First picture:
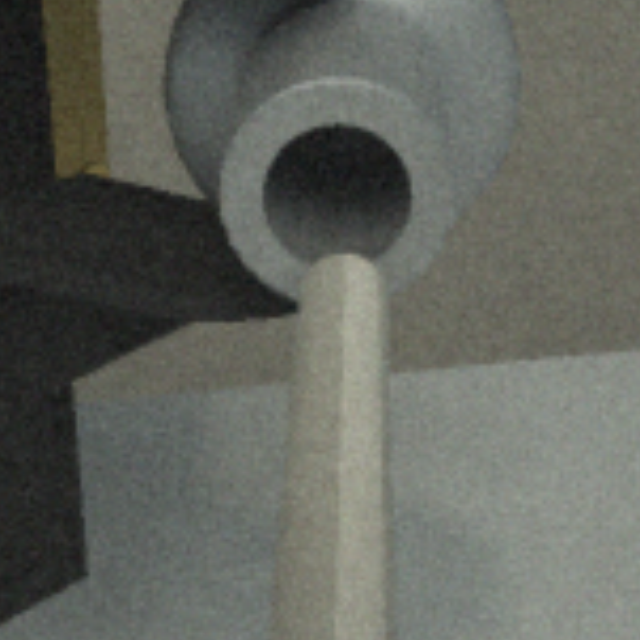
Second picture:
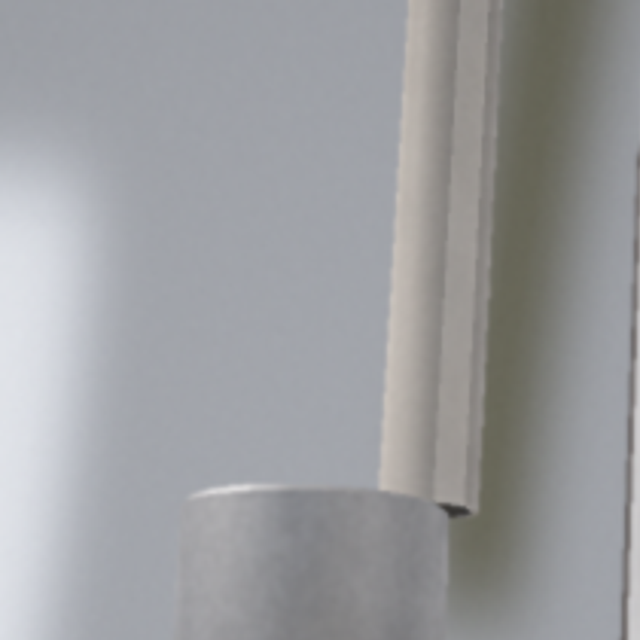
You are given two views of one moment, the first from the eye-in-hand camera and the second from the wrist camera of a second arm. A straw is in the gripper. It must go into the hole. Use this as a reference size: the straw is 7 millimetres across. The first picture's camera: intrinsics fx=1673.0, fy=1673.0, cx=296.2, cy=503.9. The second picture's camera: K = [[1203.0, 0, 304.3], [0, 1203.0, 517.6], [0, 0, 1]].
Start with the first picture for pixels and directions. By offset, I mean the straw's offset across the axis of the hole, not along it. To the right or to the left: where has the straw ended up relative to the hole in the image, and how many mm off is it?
To the right, 1 mm
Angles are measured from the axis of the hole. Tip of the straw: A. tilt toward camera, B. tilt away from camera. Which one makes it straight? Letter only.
B
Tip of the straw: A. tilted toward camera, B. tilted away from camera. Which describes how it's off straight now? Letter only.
A
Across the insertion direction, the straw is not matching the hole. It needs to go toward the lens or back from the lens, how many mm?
Toward the lens, 8 mm.
